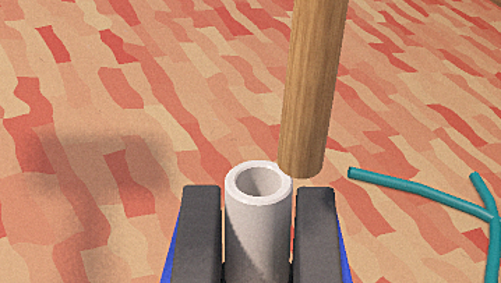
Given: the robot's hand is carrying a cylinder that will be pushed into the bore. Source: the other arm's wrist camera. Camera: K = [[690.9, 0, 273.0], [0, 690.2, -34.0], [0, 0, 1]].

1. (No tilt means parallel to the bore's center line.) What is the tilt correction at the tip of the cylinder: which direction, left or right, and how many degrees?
Right, 3°
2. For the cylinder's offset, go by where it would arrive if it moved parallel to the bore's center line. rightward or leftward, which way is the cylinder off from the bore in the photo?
rightward
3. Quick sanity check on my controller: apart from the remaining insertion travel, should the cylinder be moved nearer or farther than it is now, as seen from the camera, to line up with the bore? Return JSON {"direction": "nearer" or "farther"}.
{"direction": "farther"}
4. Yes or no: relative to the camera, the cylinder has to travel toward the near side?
No
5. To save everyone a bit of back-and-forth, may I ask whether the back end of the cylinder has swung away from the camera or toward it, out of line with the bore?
Toward
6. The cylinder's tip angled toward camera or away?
away
